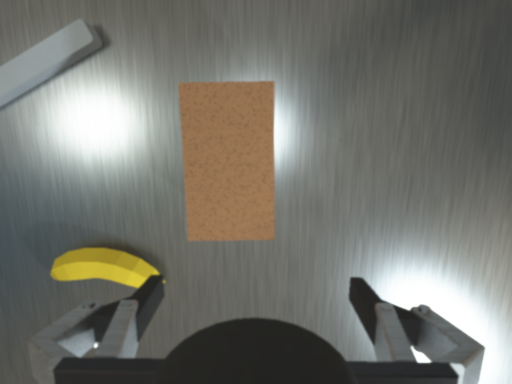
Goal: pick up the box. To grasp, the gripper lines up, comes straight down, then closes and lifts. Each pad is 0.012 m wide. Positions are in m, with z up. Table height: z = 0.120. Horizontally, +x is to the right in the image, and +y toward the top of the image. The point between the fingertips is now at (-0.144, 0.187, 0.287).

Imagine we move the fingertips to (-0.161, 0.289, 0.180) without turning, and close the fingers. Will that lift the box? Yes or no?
Yes

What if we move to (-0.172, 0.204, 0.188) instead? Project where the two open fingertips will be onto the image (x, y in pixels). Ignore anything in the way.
(163, 202) and (278, 203)

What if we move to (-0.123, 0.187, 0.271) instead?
(211, 271) and (380, 273)
